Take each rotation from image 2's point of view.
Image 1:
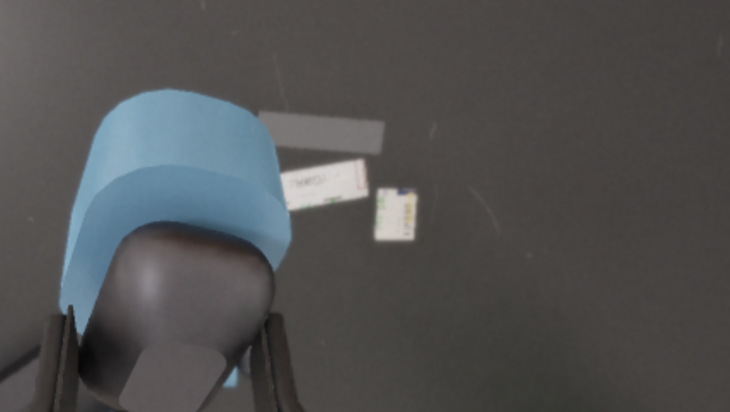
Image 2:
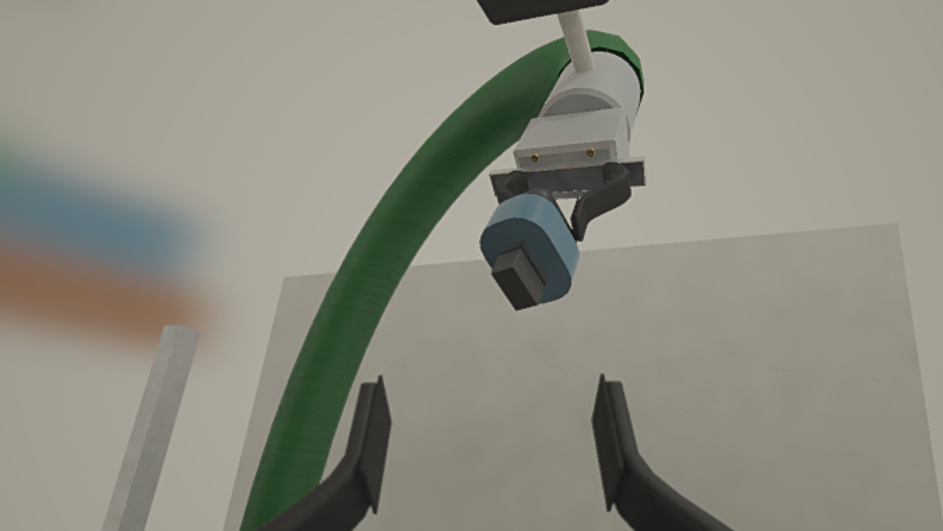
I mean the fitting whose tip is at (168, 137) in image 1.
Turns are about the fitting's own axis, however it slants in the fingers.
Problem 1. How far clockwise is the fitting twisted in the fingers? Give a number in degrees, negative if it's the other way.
-18

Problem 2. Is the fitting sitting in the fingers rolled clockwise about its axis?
No
